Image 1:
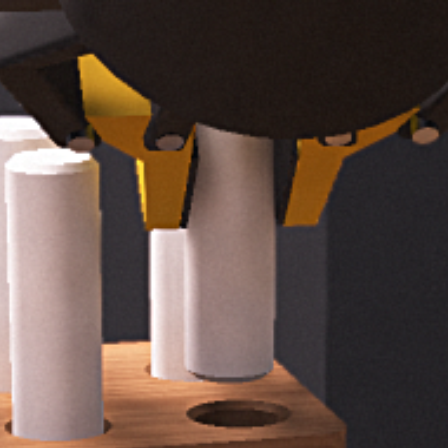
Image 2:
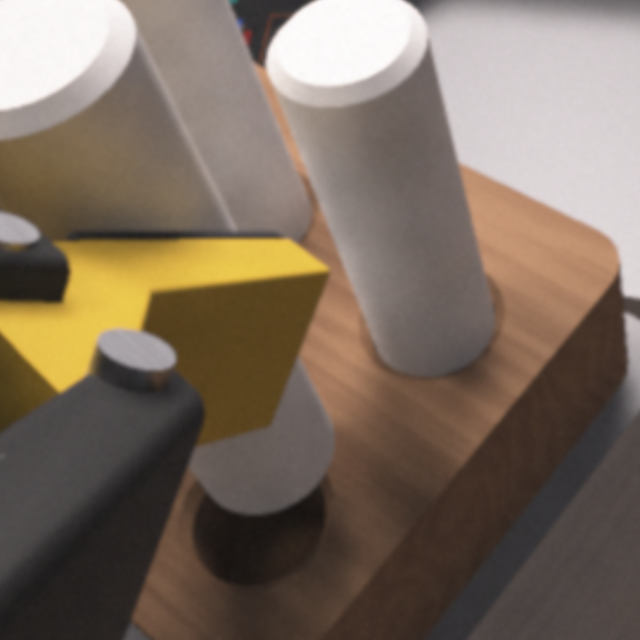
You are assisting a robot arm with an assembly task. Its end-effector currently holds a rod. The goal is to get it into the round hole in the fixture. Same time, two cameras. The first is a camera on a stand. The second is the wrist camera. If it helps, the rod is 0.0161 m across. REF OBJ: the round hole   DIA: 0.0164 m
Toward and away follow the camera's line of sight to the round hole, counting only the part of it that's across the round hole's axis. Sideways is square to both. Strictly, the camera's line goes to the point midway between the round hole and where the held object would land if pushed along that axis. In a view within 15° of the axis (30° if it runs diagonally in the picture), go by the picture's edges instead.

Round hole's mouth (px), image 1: [238, 413]
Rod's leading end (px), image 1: [229, 373]
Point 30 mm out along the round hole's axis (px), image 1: [238, 249]
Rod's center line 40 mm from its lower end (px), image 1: [229, 153]
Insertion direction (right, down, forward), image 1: [0.00, 0.93, 0.36]
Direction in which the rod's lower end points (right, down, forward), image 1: [0.00, 0.93, 0.36]
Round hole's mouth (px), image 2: [255, 514]
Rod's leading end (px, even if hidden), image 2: [270, 455]
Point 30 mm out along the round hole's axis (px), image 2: [164, 381]
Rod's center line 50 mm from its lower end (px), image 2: [95, 167]
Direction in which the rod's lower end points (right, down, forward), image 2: [0.17, 0.60, 0.78]
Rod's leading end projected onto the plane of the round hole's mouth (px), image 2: [284, 479]
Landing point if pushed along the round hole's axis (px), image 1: [229, 406]

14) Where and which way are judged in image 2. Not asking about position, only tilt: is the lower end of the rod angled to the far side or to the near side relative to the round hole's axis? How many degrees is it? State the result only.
0°

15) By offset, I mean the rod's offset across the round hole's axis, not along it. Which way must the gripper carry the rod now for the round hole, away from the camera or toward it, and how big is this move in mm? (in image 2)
Toward the camera, 2 mm.

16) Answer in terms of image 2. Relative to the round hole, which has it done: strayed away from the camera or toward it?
away

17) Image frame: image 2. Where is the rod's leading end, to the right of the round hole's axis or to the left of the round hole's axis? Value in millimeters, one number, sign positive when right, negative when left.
5

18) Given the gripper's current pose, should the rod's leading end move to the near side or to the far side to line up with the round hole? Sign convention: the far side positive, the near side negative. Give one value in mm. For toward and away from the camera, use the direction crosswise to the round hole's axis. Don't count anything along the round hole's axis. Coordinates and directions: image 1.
-5

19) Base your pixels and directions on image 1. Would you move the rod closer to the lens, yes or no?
Yes
